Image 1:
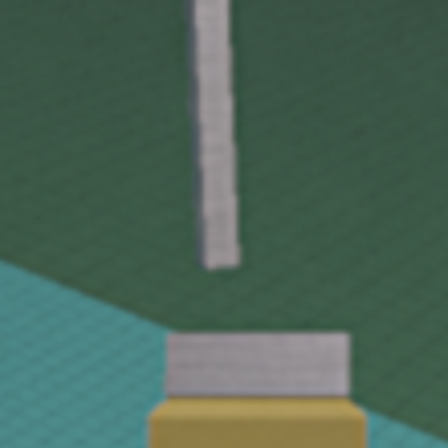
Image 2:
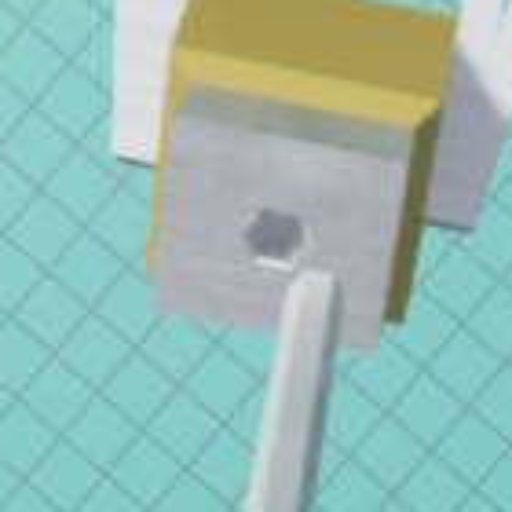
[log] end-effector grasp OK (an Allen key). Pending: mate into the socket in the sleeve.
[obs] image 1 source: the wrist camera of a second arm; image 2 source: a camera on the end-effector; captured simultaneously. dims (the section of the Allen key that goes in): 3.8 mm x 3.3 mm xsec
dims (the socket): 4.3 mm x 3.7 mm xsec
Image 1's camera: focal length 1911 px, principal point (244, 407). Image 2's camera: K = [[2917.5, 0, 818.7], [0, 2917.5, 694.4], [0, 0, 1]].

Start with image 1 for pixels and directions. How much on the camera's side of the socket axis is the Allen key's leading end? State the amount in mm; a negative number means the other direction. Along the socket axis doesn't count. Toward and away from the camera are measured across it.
0.3
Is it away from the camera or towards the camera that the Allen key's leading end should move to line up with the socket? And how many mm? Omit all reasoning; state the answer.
Away, 0.3 mm
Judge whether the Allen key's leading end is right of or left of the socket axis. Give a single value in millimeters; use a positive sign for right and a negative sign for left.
-3.6
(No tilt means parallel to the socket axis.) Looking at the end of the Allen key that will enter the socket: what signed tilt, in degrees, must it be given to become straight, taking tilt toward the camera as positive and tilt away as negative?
9°
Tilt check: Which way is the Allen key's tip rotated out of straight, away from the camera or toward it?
The tip is rotated 9° away from the camera.
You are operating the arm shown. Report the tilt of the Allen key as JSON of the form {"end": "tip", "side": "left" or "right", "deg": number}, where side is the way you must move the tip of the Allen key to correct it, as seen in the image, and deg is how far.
{"end": "tip", "side": "left", "deg": 2}
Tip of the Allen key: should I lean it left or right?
Left.
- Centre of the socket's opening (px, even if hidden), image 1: (256, 341)
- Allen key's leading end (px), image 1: (217, 267)
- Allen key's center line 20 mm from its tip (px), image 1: (208, 49)
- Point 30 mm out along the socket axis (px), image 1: (256, 22)
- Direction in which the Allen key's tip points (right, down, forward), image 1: [0.04, 0.99, 0.09]
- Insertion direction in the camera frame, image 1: [0.00, 1.00, -0.06]
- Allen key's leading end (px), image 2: (316, 293)
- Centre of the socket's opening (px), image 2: (276, 238)
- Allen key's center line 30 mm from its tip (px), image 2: (285, 471)
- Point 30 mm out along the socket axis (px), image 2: (210, 466)
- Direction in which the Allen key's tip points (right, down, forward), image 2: [-0.09, -0.47, 0.88]
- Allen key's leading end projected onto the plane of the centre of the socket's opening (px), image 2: (328, 245)
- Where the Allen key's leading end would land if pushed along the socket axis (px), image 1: (217, 341)
